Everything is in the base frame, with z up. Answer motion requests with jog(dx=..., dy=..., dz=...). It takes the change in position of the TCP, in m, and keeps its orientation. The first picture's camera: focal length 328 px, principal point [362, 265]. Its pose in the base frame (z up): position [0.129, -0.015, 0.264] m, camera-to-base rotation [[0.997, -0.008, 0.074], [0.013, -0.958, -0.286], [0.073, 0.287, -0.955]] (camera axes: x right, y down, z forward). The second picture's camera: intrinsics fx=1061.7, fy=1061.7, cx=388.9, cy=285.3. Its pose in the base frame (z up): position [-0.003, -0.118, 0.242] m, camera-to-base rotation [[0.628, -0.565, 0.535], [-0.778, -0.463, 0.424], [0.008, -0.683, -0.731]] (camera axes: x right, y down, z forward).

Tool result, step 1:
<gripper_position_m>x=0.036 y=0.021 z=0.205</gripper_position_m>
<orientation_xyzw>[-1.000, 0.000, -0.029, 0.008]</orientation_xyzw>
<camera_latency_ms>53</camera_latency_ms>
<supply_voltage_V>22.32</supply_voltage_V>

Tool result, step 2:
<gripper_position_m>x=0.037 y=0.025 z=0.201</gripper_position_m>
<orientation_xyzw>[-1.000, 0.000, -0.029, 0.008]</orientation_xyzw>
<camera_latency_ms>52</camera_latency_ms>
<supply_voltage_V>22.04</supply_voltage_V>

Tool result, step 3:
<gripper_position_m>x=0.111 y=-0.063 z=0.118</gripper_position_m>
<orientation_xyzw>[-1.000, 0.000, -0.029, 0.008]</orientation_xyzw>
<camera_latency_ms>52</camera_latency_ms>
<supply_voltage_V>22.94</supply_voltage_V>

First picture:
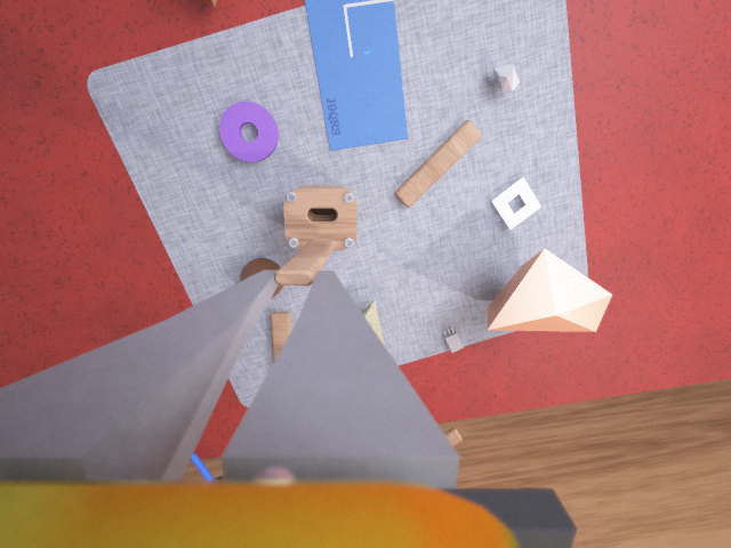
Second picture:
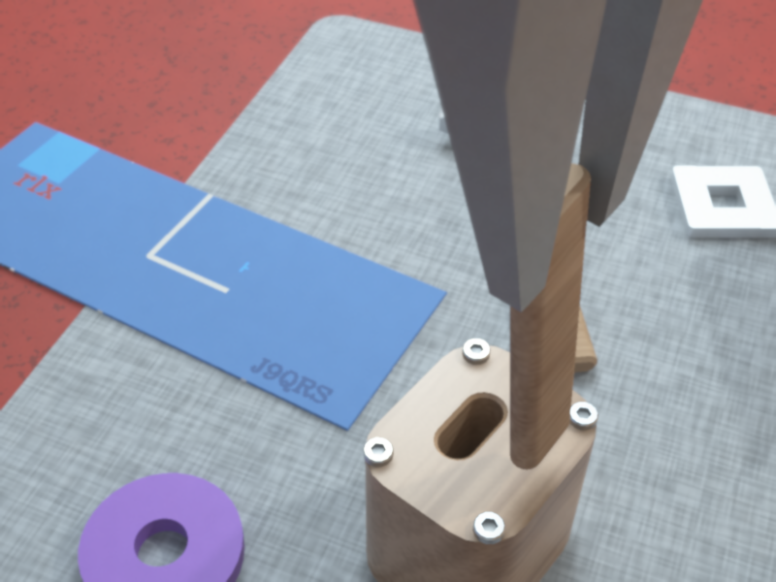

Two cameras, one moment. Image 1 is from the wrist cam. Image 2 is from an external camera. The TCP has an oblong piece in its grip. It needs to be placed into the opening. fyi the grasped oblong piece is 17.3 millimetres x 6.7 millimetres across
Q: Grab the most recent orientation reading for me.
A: [-1.000, 0.000, -0.029, 0.008]

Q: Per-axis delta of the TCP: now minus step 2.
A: x=0.074 y=-0.088 z=-0.083

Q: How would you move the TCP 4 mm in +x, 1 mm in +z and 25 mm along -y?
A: jog(dx=0.004, dy=-0.025, dz=0.001)
